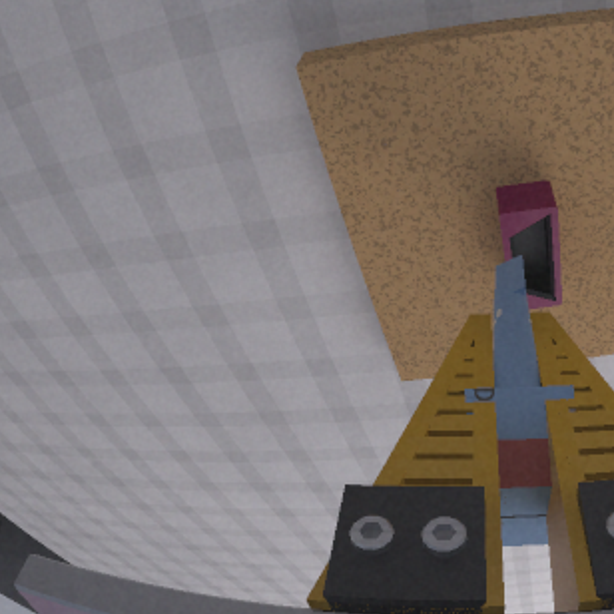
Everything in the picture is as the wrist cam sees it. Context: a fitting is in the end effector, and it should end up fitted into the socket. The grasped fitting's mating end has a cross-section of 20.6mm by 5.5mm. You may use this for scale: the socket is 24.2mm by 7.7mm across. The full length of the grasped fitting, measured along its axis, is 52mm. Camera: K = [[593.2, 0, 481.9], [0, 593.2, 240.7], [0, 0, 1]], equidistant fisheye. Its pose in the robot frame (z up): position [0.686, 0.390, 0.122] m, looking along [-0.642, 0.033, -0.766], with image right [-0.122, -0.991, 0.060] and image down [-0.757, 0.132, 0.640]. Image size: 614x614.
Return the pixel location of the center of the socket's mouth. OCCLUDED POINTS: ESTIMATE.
(533, 263)

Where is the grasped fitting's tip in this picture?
(507, 289)

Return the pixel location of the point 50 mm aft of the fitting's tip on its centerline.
(521, 506)

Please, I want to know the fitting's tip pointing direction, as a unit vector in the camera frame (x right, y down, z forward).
[-0.01, -0.64, 0.77]

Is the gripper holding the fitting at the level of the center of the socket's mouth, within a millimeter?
no

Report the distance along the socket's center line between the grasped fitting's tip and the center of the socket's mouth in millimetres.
10 mm

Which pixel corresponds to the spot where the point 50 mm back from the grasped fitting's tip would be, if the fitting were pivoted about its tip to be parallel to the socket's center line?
(535, 506)

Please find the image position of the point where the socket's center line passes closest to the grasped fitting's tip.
(538, 293)

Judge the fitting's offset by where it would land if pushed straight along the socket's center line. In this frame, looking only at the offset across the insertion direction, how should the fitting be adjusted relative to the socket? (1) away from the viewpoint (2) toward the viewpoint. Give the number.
1

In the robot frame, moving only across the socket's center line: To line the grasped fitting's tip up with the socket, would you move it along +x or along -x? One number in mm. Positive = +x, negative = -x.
-2

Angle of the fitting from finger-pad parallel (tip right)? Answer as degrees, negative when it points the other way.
0

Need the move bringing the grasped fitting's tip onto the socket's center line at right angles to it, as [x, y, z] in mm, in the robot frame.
[-2.4, -6.5, 0.0]

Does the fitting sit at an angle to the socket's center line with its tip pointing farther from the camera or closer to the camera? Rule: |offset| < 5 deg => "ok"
ok

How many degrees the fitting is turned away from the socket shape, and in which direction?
6° clockwise

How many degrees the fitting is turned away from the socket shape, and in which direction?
6° clockwise

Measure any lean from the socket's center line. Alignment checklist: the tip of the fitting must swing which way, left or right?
left

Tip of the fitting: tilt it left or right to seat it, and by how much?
Left by 3°

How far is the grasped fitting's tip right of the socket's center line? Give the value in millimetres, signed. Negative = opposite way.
-6

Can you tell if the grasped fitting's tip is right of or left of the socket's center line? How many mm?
left, 6 mm
